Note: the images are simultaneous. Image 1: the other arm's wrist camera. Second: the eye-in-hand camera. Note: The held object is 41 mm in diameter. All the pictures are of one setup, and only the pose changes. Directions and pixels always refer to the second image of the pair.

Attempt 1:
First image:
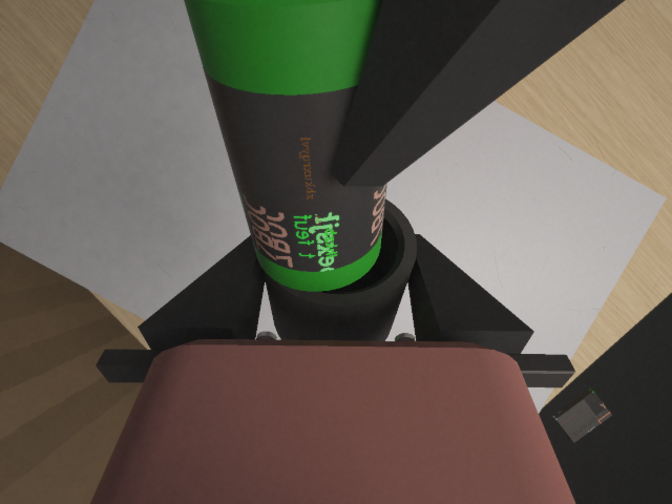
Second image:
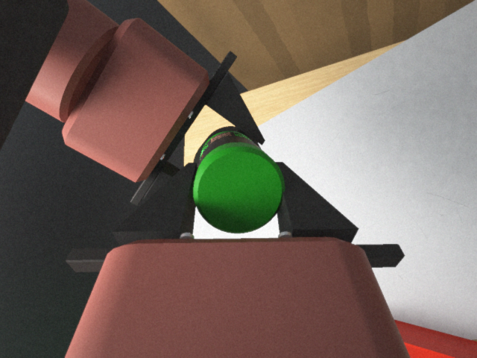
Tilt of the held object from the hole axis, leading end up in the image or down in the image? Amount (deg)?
Down, 1°
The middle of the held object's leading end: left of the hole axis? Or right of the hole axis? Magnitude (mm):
Left, 0.4 mm
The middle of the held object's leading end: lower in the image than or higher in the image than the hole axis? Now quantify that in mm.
Higher, 8.4 mm
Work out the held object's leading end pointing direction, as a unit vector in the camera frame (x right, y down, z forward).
[-0.10, -0.27, 0.96]

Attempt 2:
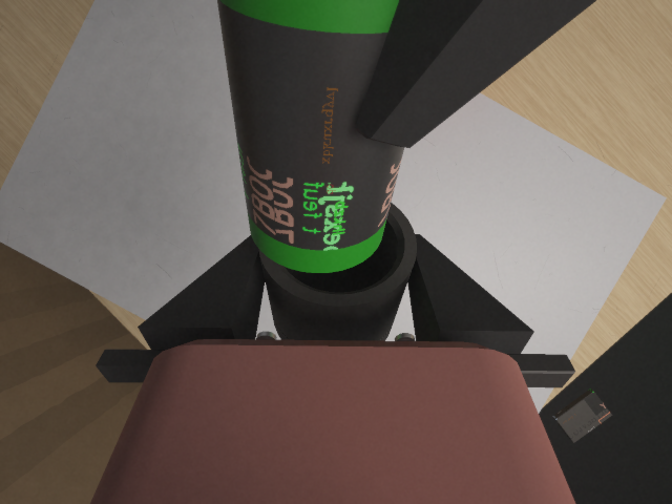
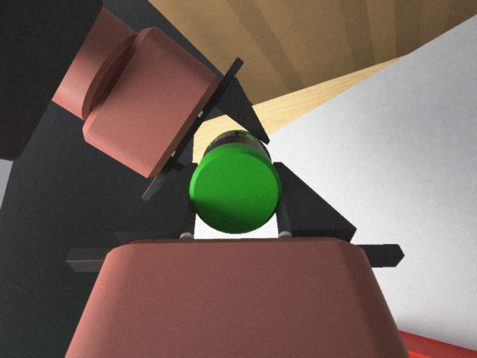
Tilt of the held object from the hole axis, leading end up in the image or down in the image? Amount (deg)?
Up, 4°
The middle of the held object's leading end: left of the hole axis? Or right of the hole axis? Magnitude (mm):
Left, 0.6 mm
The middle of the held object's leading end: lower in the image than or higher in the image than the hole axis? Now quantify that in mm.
Higher, 9.1 mm
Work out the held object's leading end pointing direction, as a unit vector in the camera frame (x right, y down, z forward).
[-0.01, -0.29, 0.96]

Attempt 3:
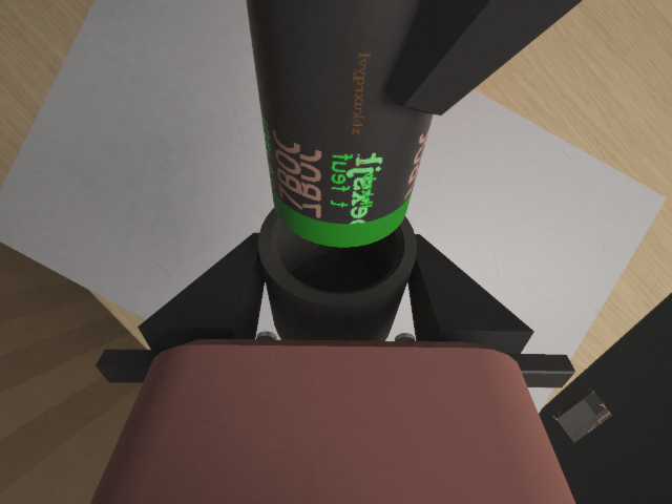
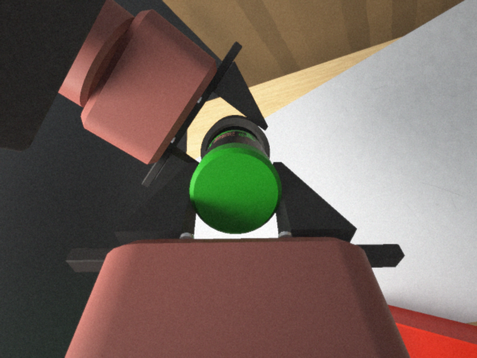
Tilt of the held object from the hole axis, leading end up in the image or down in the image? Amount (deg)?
0°
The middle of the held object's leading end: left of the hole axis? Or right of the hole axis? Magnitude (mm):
0.0 mm
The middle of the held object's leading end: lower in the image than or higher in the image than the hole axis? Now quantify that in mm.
0.0 mm
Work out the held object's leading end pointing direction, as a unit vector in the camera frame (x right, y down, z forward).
[-0.01, -0.29, 0.96]

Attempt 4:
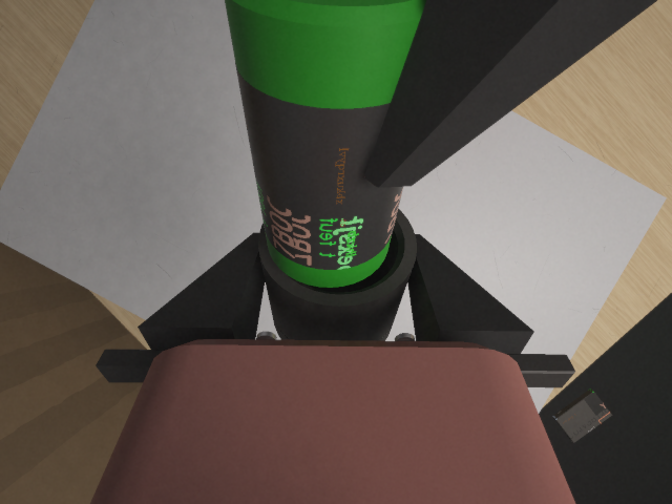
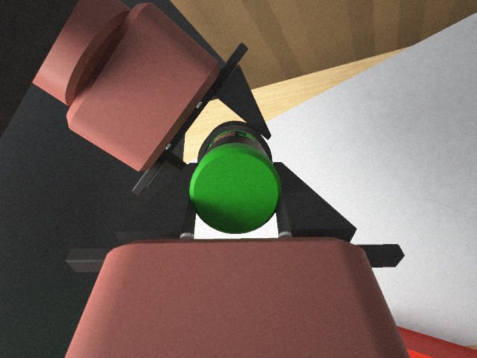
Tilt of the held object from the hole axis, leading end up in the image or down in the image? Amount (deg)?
0°
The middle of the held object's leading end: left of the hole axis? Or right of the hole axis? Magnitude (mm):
Right, 0.4 mm
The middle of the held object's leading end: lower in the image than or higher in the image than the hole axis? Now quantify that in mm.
Higher, 4.1 mm
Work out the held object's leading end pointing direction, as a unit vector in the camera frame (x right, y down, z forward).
[-0.01, -0.29, 0.96]

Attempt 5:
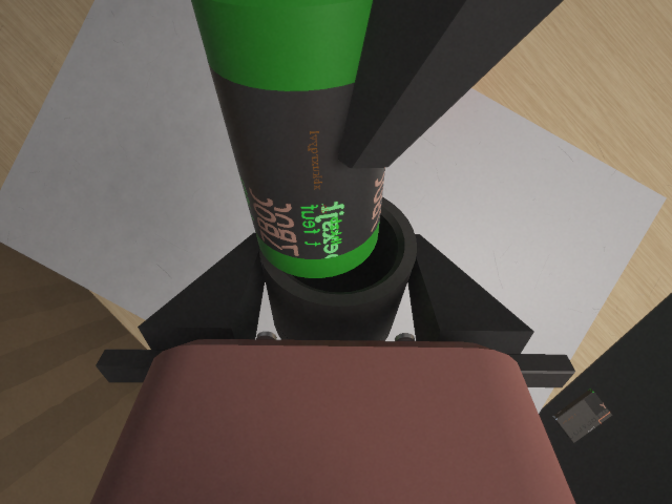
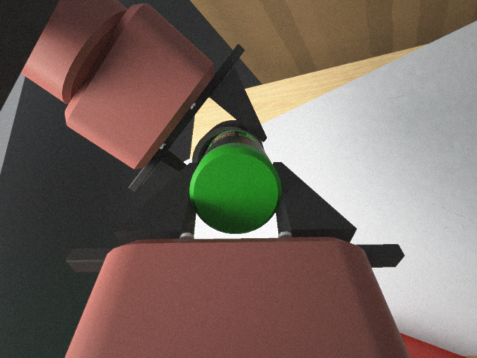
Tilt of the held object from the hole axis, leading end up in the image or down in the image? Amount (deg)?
Down, 2°
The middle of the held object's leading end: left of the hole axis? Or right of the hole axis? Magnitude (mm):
Right, 4.7 mm
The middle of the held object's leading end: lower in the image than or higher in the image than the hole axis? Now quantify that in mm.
Higher, 5.0 mm
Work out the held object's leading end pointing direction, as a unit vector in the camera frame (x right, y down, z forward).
[-0.01, -0.29, 0.96]

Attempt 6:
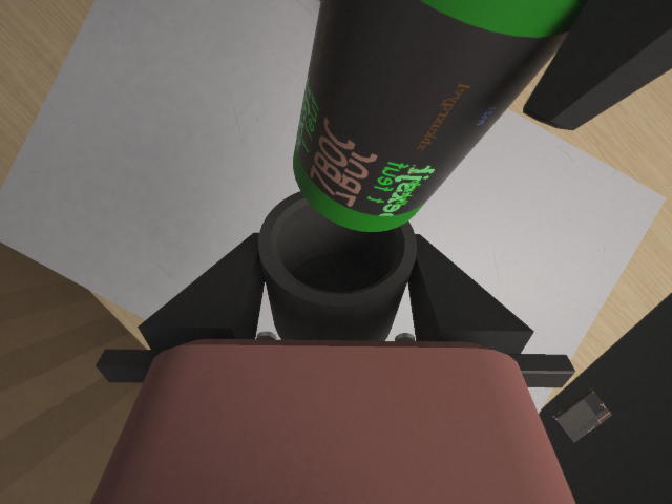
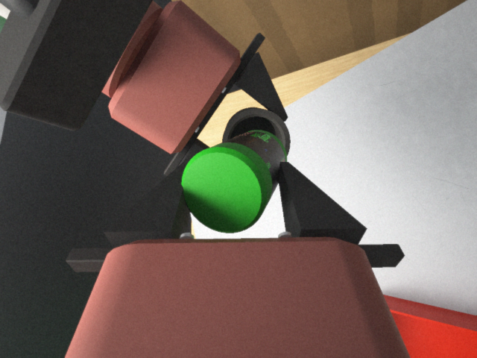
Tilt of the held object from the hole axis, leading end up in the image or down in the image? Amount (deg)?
0°
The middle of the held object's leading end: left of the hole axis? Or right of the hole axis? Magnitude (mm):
Left, 0.3 mm
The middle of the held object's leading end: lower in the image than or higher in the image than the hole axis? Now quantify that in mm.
Lower, 6.7 mm
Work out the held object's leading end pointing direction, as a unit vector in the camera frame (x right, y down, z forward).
[0.30, -0.28, 0.91]
